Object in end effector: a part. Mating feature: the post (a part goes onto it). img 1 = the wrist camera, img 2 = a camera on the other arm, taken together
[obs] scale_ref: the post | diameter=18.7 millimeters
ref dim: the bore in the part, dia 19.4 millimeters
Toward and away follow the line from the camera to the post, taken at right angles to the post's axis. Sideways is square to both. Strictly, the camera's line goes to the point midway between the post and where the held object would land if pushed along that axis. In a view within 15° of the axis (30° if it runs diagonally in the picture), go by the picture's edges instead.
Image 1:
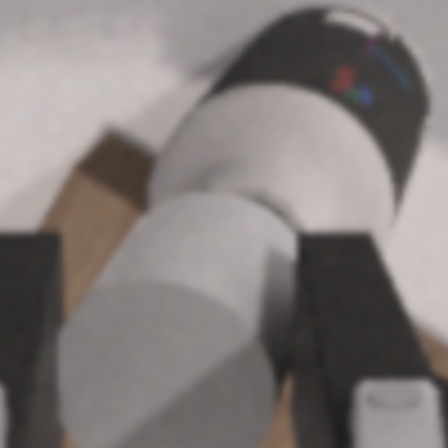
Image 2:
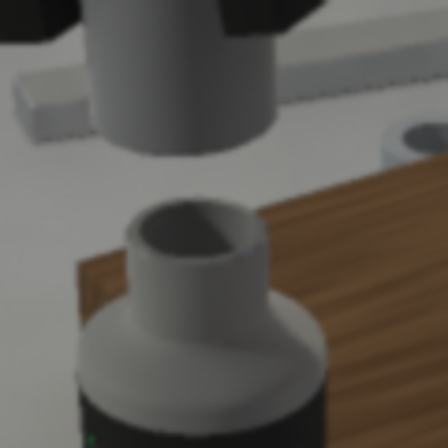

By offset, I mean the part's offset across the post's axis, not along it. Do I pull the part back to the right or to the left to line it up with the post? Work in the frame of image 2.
right
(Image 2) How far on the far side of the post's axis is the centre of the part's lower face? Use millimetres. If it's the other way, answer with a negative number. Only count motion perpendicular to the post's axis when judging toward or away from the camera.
-1.6
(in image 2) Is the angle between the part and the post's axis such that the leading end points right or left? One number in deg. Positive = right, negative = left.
1.1
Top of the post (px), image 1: (243, 252)
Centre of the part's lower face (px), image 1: (215, 285)
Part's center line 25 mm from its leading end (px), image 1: (169, 373)
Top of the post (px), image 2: (196, 229)
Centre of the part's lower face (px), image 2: (184, 116)
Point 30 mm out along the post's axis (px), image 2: (188, 5)
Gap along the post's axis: 16.5 mm
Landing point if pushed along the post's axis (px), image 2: (189, 235)
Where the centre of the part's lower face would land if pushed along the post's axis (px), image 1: (243, 238)
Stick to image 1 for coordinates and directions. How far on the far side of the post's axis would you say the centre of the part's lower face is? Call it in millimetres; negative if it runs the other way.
-1.7
